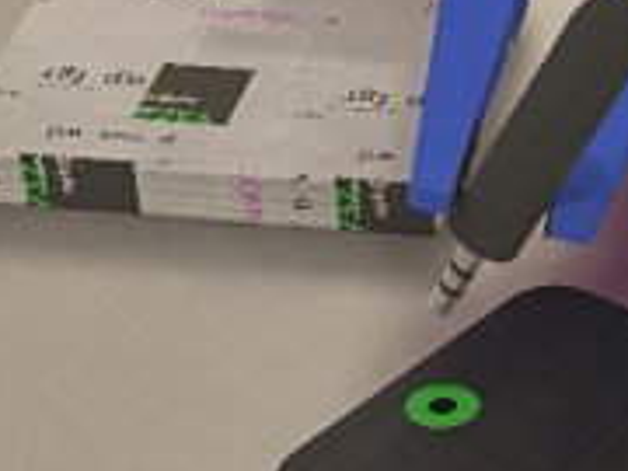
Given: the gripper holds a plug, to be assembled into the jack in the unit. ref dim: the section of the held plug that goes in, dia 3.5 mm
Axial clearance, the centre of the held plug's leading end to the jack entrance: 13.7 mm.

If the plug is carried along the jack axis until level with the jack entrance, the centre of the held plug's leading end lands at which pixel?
(443,394)

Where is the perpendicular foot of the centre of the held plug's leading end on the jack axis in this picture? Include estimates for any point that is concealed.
(435,321)

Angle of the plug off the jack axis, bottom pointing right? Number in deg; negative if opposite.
-29

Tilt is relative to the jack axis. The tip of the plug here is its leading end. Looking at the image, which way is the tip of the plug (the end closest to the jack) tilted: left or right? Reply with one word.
left

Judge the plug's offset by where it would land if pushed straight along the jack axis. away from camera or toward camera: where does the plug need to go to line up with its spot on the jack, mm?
toward camera, 2.7 mm

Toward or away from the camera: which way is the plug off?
Away from the camera

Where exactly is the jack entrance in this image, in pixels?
(442,406)

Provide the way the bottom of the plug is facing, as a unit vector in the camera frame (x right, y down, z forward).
[-0.53, 0.64, 0.56]

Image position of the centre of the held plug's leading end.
(436,310)

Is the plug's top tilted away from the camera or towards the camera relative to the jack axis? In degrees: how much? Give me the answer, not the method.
towards, 7 degrees

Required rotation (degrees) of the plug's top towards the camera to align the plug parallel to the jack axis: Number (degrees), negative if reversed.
-7
